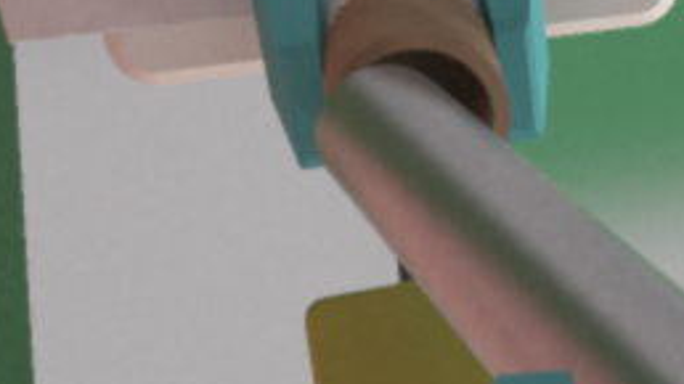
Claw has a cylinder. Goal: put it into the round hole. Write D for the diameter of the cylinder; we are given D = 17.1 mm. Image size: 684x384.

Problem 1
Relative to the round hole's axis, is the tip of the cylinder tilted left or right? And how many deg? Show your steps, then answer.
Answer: Tip at (384, 131)
50 mm back along its center line: (540, 289)
If it were straight, that would be at (402, 331)
The difference has a component of 142.5 px right
At about 10.83 px/mm, that's 142.5 / 10.83 = 13.2 mm
Its back end leans asin(13.2 / 50) = 15° that way, so its tip points left
Answer: left, 15 deg
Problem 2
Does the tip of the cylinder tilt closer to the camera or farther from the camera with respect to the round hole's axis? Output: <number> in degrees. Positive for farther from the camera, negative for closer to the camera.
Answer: 2
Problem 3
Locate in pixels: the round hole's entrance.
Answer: (419, 120)
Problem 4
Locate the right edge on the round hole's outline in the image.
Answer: (493, 112)
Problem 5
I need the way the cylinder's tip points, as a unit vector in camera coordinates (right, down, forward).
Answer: [-0.45, -0.36, 0.82]
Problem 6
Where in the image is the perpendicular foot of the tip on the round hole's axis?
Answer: (420, 127)
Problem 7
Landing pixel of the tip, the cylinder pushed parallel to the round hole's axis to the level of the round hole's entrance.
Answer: (383, 124)
